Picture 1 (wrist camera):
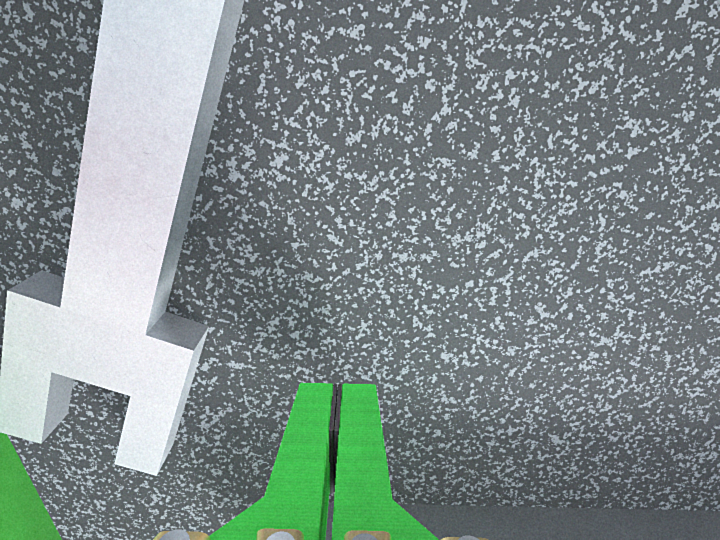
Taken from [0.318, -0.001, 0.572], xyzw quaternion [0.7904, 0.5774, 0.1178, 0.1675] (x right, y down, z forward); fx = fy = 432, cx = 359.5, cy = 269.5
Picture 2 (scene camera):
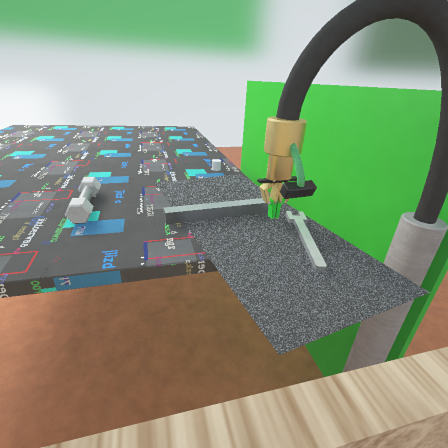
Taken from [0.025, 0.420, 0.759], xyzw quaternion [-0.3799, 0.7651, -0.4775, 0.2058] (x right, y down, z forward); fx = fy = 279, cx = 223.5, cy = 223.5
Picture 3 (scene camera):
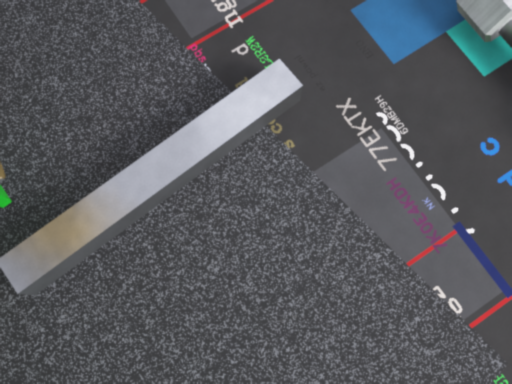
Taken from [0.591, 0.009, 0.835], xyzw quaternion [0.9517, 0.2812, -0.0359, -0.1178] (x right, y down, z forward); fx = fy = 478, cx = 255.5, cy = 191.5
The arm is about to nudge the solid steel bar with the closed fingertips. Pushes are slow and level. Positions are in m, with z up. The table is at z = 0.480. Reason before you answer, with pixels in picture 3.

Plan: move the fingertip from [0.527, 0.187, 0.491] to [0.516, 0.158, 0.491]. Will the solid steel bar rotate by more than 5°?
Center of mass: [160, 174]
Path: [311, 71] to [279, 93]
The line of the push goes through the center of mass.
That leaves almost no lever to turn it.
Answer: No.
